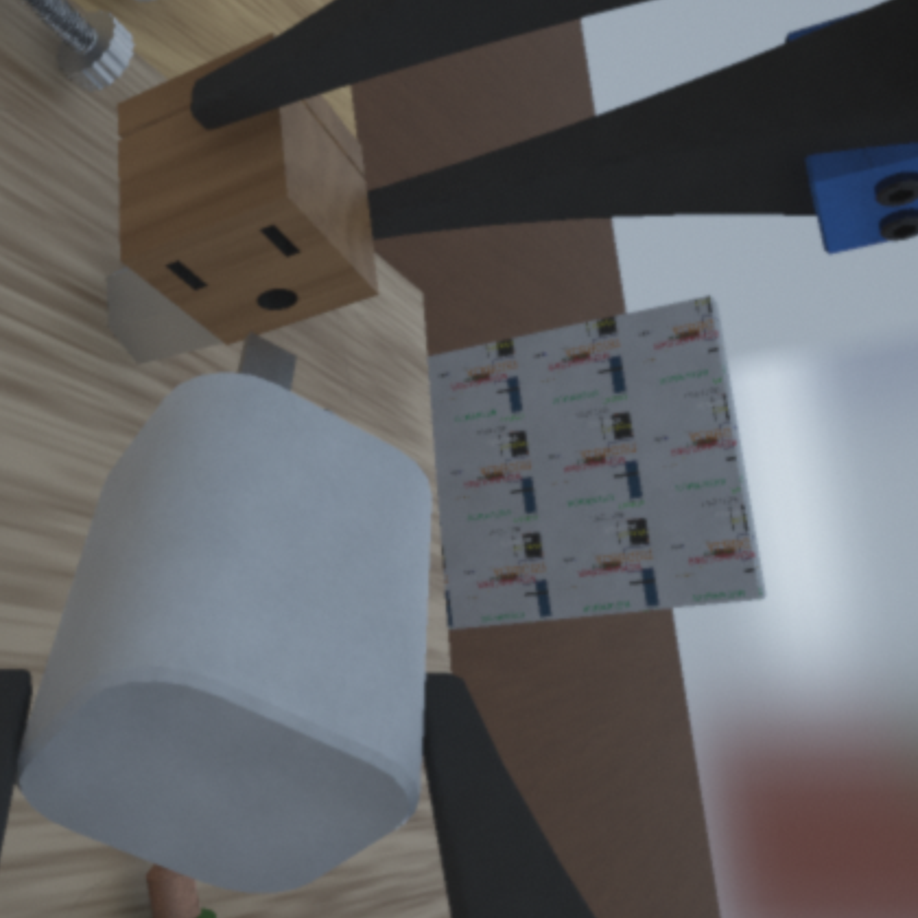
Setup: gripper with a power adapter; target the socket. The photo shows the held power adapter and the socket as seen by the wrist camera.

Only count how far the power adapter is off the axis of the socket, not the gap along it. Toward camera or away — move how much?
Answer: 7 mm toward the camera.
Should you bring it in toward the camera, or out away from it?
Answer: In toward the camera
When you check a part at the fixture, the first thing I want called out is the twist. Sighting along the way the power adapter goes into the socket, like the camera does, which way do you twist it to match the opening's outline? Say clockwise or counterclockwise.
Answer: clockwise
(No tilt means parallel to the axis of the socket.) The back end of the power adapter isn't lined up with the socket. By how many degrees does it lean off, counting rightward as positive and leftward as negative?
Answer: -10.0°
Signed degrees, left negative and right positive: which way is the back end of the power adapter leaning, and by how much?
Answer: -10.0°
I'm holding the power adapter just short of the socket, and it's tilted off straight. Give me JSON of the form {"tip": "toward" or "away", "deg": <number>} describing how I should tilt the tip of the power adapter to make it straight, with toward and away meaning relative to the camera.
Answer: {"tip": "toward", "deg": 22.1}
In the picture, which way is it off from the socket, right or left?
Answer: right
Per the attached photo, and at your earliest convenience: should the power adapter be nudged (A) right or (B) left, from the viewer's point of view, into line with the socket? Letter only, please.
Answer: B
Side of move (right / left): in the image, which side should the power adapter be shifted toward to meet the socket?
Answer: Left
